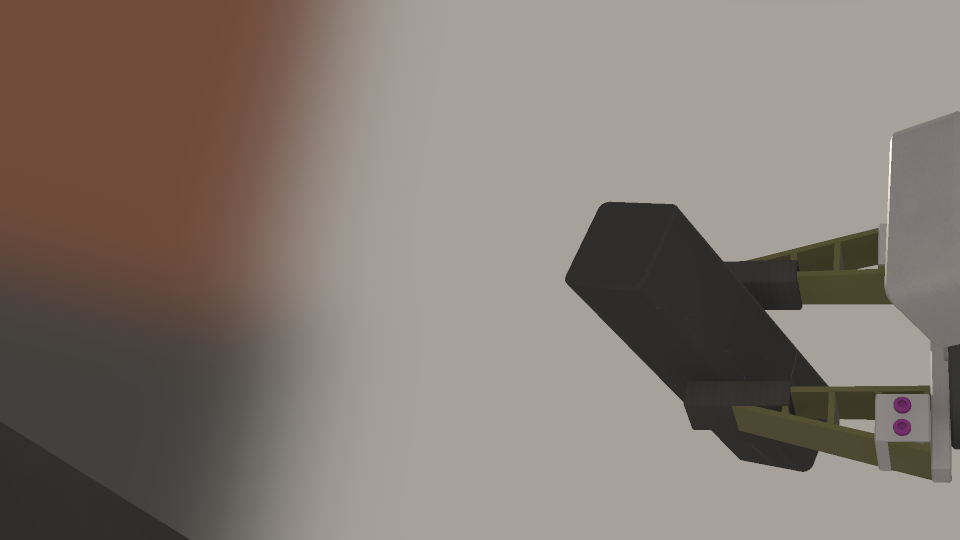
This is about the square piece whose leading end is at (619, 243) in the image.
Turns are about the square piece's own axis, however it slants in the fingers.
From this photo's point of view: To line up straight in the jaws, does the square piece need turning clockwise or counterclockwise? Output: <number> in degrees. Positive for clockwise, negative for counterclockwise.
-18
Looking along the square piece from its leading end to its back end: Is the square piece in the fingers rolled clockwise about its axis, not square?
yes
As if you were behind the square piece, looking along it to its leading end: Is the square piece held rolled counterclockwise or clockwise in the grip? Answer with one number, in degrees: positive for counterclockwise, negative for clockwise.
18
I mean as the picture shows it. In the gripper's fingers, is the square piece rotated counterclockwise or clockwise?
clockwise
